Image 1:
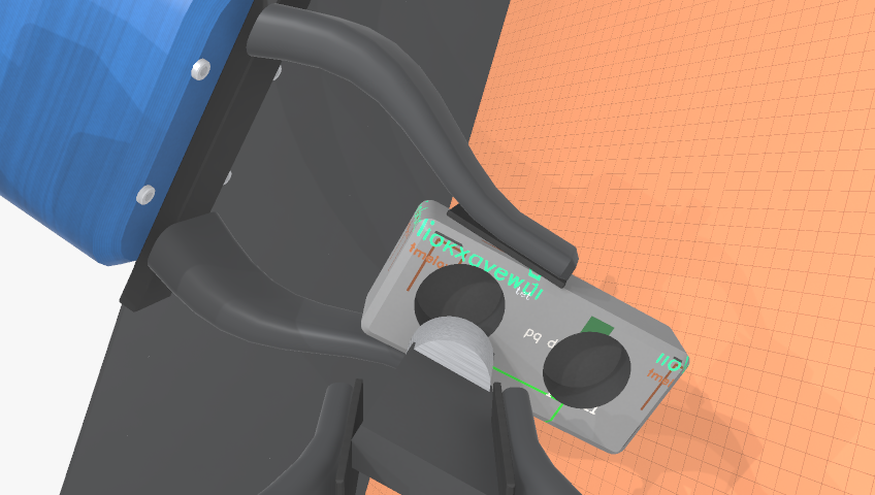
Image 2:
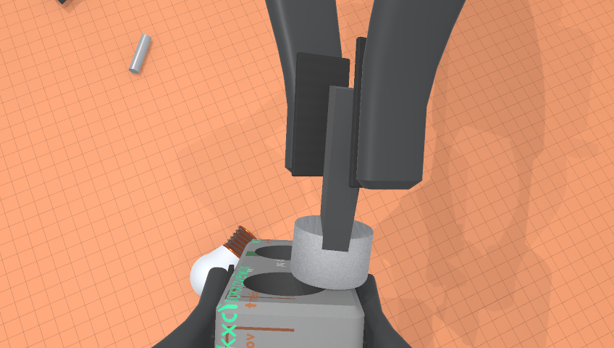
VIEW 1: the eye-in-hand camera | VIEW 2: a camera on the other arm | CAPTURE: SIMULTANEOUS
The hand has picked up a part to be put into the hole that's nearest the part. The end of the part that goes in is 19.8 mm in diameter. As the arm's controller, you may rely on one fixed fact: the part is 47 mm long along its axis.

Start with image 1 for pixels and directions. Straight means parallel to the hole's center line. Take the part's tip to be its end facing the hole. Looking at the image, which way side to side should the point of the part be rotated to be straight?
Left
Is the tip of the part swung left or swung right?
It's swung right.
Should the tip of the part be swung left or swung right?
It should be swung left.
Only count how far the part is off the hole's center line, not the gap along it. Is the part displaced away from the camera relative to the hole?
Yes
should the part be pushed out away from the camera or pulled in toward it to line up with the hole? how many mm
pulled in toward the camera, 11.2 mm
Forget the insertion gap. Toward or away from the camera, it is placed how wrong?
Too far away from the camera
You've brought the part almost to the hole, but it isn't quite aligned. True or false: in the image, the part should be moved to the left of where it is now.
False
